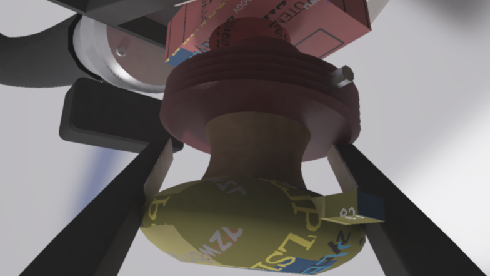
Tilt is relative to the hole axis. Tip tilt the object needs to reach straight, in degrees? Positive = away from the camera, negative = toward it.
-2°
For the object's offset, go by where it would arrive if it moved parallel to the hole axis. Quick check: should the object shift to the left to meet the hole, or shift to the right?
It should shift to the left.
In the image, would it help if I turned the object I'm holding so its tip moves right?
No
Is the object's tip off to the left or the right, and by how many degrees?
The right, 5°
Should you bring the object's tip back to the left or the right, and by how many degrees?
The left, 5°
